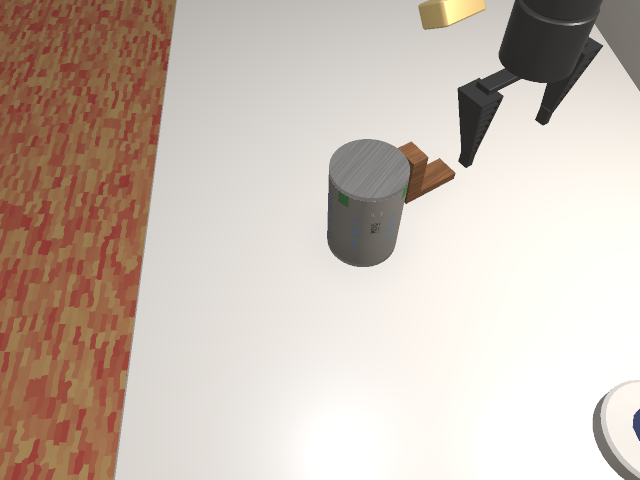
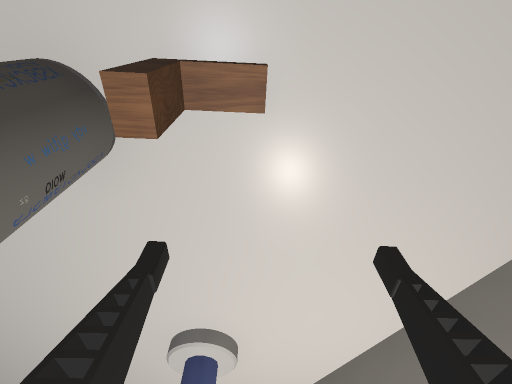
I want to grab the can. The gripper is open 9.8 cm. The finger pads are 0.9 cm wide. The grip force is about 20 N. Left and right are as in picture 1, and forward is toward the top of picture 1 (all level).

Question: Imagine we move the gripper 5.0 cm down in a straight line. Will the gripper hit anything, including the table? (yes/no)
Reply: no
